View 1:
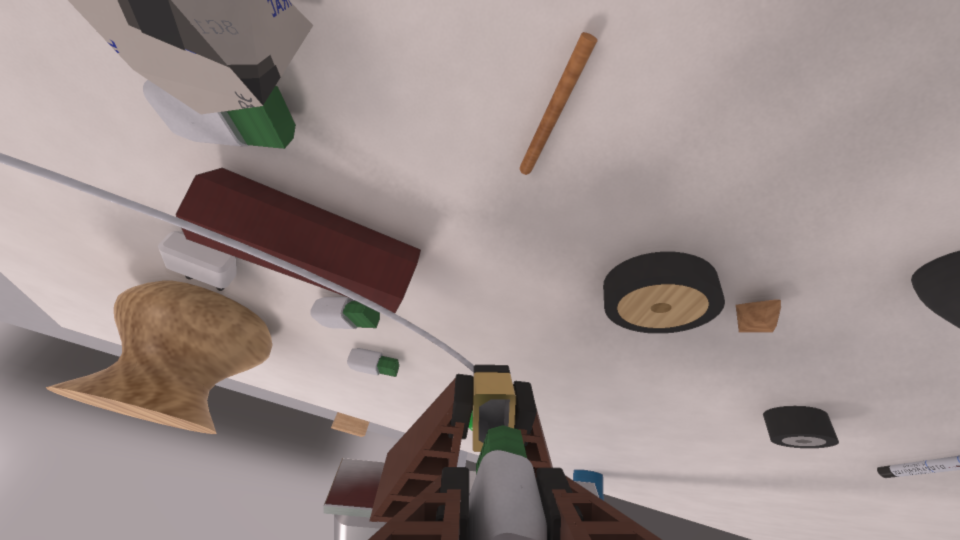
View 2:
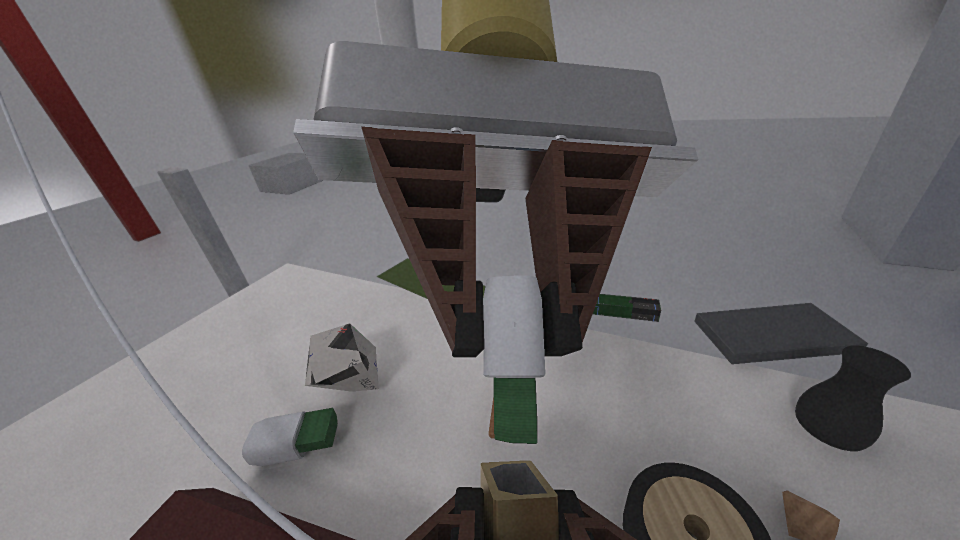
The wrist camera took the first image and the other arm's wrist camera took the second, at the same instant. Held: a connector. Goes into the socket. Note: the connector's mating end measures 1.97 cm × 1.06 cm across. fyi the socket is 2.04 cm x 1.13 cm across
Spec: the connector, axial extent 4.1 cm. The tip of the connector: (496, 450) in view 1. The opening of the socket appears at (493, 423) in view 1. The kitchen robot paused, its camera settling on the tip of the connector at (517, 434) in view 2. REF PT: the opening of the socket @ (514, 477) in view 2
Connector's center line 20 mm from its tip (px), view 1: (501, 496)
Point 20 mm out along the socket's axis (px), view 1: (497, 463)
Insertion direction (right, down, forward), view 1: [-0.02, -0.20, 0.98]
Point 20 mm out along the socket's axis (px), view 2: (513, 398)
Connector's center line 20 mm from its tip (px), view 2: (515, 356)
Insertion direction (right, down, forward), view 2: [0.00, 0.98, -0.19]
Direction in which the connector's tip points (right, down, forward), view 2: [0.01, 0.97, -0.24]
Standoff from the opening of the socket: 11.3 mm
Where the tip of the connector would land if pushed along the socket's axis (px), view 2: (518, 481)
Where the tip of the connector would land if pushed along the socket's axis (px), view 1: (494, 429)
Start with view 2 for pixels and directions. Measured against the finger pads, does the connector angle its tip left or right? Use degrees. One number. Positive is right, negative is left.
0
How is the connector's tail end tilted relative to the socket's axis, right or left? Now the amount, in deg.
0°
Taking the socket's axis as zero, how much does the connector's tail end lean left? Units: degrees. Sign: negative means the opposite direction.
0
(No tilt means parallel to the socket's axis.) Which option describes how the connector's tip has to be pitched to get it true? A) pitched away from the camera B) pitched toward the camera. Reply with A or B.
A
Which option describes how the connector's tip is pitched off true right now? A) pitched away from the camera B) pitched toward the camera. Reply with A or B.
B
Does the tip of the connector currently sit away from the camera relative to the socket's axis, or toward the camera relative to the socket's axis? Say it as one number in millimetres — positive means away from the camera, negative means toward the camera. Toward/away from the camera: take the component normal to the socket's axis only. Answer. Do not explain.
-2.2
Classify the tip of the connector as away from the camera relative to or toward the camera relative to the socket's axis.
Toward
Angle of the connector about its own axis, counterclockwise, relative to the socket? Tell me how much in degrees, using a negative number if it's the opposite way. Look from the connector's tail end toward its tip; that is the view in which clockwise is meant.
-17
